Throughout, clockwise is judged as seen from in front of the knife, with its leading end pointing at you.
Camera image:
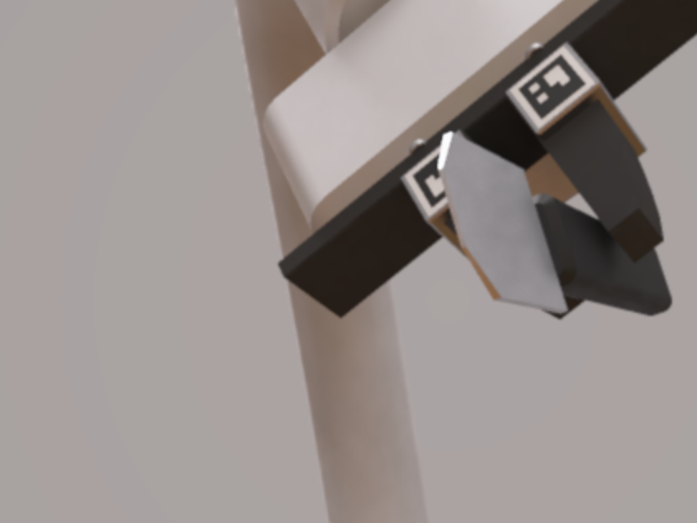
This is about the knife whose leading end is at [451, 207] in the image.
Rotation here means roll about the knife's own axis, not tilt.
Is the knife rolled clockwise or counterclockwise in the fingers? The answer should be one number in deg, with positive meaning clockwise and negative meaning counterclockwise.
+19

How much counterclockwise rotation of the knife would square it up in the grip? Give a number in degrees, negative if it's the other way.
+19
